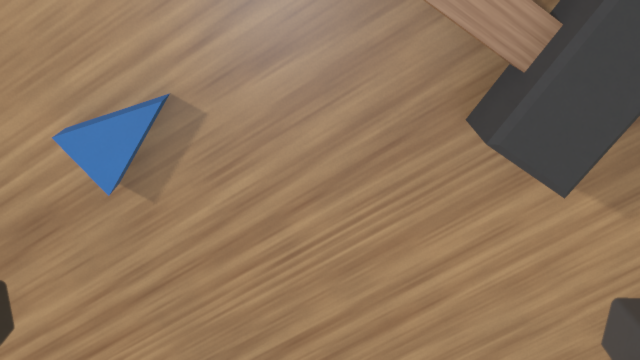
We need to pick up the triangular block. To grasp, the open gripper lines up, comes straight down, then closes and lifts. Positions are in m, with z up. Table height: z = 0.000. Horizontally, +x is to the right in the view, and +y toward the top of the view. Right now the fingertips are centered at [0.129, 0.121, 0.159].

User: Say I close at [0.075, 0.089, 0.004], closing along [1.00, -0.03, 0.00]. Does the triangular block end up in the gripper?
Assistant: No.
